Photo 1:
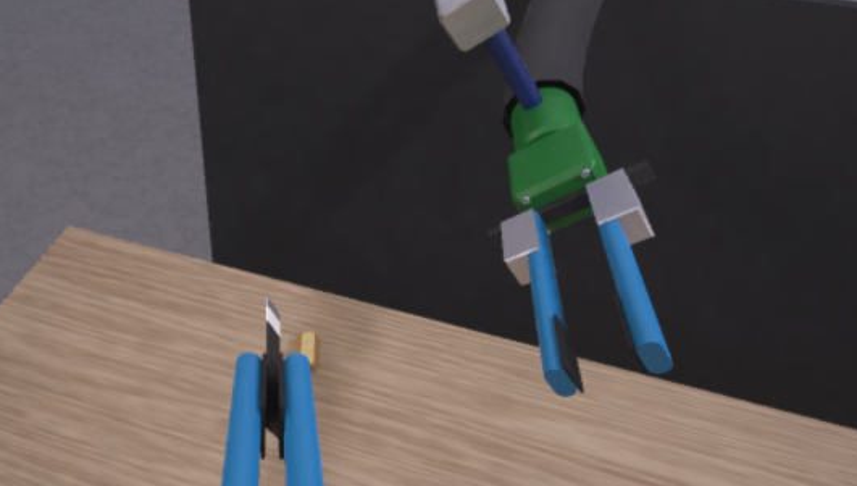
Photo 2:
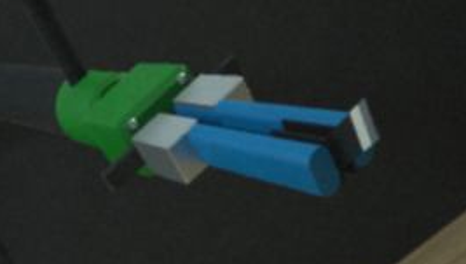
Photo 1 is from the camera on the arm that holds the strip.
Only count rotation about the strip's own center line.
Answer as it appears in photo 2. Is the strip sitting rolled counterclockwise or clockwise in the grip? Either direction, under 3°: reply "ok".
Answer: Clockwise
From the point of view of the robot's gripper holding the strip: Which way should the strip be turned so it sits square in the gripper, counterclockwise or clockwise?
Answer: Clockwise
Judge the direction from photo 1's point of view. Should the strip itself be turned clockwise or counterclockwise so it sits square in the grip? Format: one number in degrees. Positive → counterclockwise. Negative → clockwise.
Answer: -21
